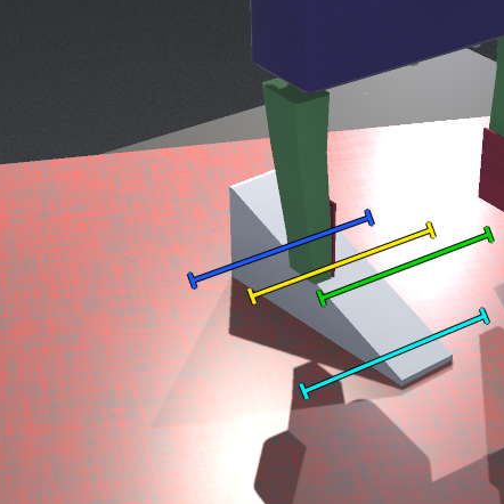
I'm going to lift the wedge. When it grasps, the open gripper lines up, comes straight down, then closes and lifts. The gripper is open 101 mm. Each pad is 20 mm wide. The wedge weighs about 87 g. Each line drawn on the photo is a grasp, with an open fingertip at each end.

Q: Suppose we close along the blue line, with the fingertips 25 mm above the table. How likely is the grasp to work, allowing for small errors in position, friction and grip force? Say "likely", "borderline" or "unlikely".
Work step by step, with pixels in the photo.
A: Open fingertips: (192, 280) and (369, 217)
Way in: clear.
The fingers overlap it by 18 mm from their tips.
Width at the pads: 33 mm
Once gripped, the pads press on it about 5° from head-on.
Weight: about 87 g
Center of mass: (312, 270), 14 mm horizontally from the middle of where it's gripped
The pads can hold that.
Answer: likely
